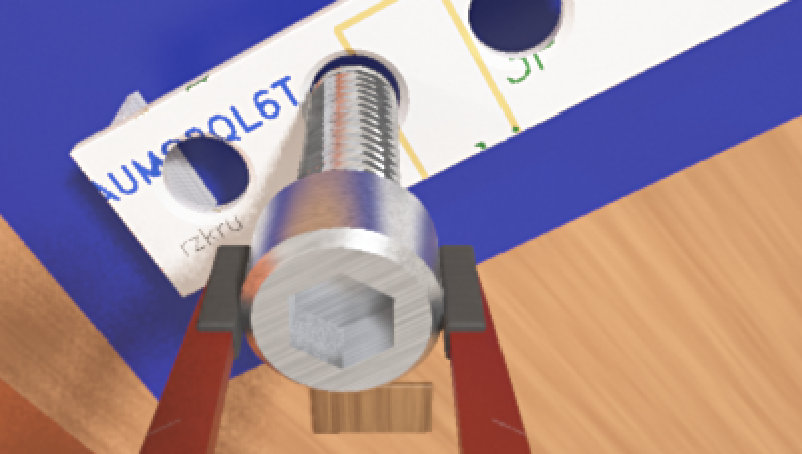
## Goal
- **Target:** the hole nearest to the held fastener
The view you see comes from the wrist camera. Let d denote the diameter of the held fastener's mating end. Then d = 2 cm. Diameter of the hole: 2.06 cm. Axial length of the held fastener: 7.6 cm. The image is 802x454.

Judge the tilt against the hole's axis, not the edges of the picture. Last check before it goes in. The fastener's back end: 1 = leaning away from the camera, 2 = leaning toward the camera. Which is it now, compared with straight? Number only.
1
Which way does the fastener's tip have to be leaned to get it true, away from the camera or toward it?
Away
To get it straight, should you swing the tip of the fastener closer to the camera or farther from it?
farther
